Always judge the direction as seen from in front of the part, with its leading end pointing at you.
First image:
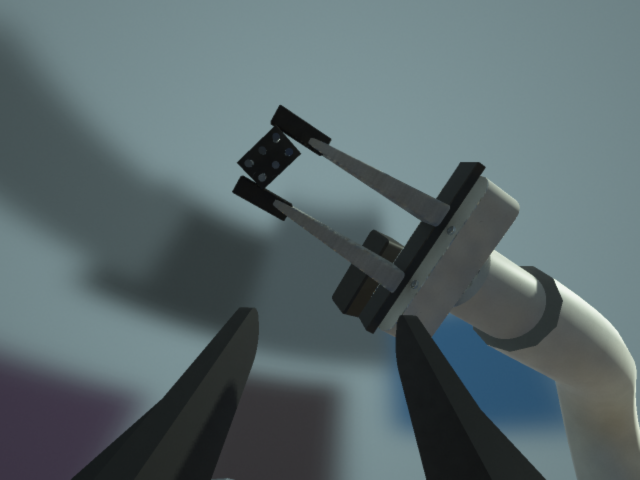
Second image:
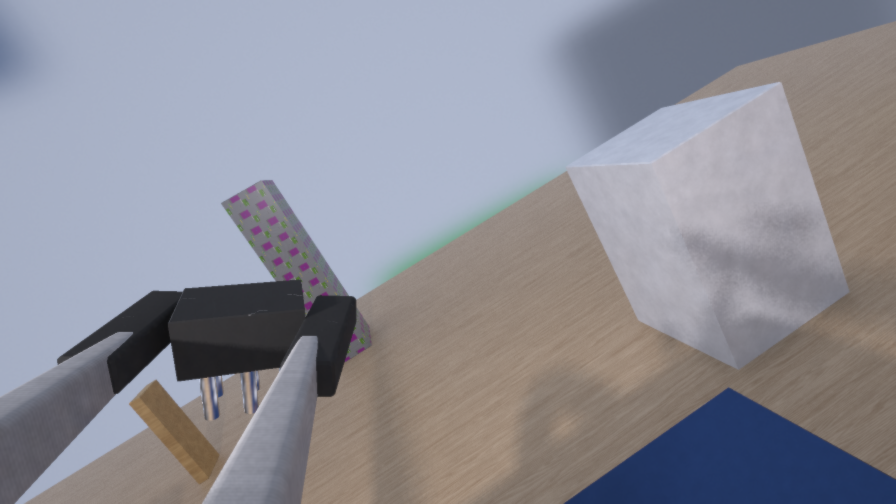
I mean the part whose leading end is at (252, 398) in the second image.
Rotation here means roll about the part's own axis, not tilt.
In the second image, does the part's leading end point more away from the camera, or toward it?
away

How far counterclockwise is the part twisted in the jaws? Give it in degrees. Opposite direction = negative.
-17

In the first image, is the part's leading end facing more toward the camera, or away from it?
toward

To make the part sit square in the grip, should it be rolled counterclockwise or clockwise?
counterclockwise
